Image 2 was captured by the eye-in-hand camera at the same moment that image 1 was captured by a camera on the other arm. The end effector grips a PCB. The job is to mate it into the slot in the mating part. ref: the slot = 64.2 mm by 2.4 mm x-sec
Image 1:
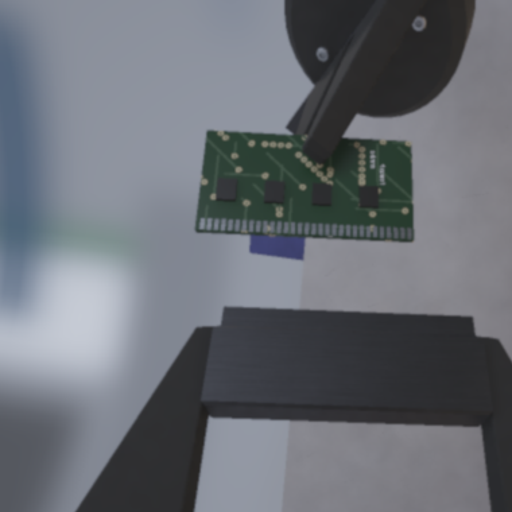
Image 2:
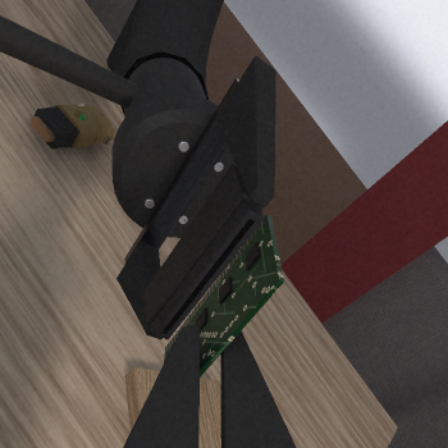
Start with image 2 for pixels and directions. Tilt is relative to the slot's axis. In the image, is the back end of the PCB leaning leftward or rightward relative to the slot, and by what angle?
Leftward, 8°
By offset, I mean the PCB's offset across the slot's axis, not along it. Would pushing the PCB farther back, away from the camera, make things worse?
No
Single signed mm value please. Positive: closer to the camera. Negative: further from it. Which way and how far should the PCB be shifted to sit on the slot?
-15.6
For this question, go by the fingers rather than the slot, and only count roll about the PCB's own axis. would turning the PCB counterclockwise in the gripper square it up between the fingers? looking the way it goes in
yes
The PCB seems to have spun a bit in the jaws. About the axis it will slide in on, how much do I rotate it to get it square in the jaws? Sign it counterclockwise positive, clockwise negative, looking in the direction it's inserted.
29°
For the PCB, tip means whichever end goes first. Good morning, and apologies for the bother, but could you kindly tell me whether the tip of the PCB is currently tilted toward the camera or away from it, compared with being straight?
Away
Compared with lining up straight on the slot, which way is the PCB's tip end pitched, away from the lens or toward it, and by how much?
Away from the lens, 8°
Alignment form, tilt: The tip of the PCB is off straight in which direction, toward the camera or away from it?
The tip is off straight by 8° away from the camera.
